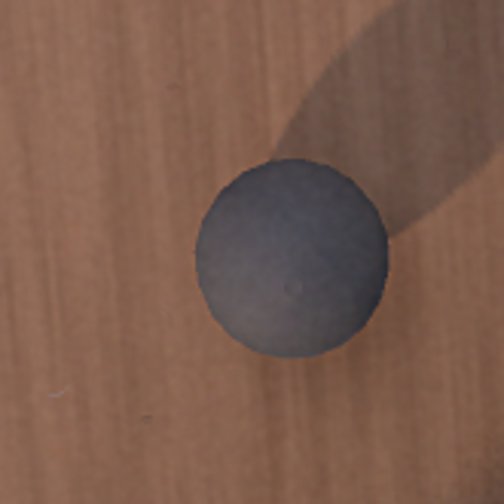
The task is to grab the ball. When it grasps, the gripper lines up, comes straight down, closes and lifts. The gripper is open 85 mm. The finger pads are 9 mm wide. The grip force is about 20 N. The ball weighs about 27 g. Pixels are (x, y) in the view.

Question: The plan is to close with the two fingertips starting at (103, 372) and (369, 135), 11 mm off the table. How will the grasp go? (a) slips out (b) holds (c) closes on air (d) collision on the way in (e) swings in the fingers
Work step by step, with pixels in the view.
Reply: Way in: clear.
The fingers overlap it by 33 mm from their tips.
Width at the pads: 43 mm
Once gripped, the pads press on it about 5° from head-on.
Weight: about 27 g
Center of mass: (292, 256), 7 mm horizontally from the middle of where it's gripped
The pads can hold that.
Answer: b
